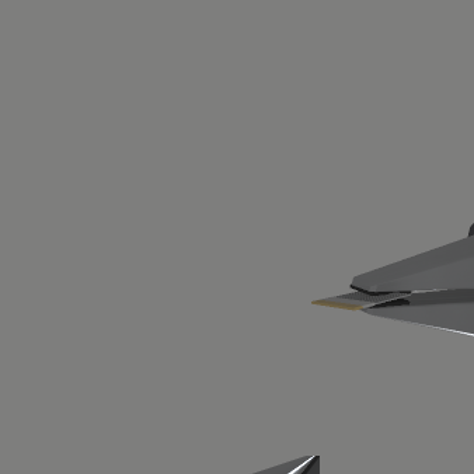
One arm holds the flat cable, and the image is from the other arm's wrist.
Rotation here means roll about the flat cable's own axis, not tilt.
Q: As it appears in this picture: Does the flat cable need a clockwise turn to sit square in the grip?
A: yes
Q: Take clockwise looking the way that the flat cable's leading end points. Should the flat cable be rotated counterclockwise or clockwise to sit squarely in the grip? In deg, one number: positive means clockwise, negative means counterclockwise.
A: -11
